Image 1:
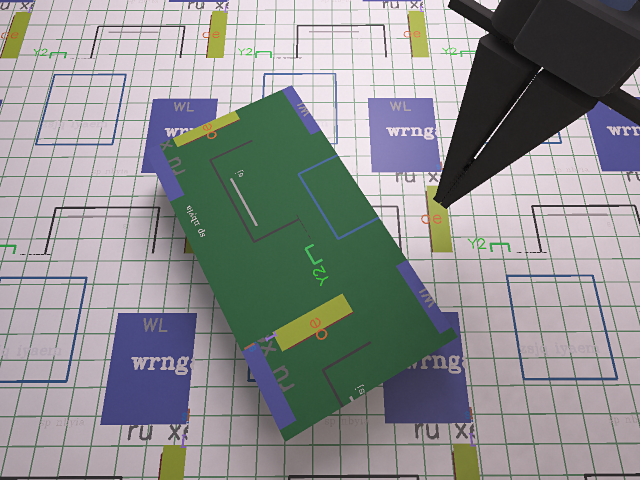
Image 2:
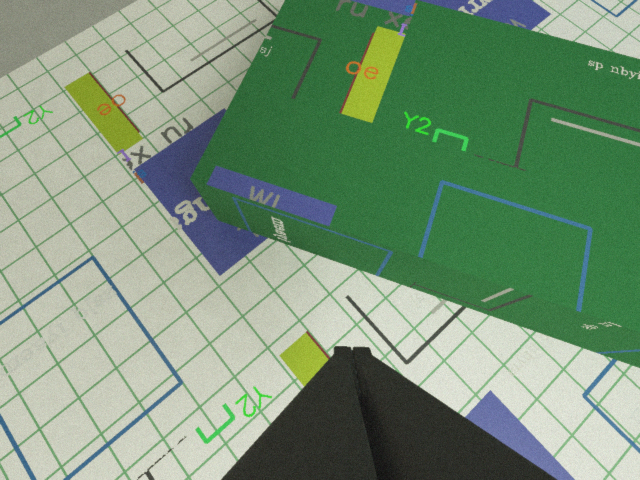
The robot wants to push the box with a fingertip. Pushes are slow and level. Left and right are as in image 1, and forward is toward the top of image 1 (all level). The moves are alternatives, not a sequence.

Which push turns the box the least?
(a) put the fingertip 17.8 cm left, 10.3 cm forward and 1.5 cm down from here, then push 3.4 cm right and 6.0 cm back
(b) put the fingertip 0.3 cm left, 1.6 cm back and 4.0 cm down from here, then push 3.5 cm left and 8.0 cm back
(a)
